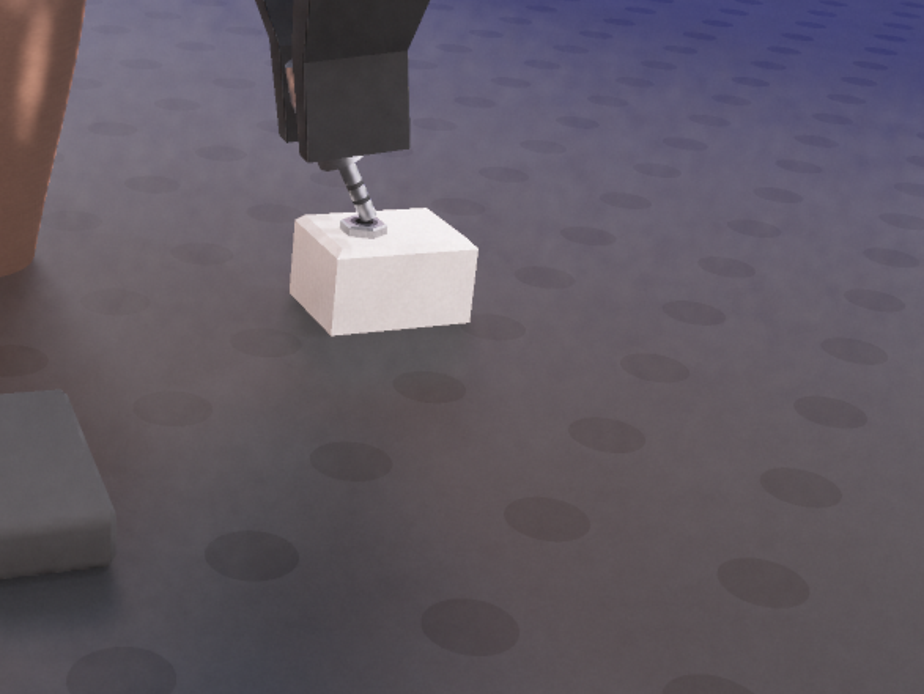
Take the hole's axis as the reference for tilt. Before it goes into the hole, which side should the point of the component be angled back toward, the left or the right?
It should be angled back toward the left.

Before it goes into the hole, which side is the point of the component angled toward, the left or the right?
It's angled toward the right.

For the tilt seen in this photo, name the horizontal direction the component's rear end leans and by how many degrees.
Left, 27°

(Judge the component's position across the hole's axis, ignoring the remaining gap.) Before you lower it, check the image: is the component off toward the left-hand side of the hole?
No

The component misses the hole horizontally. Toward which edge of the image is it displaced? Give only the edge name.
right
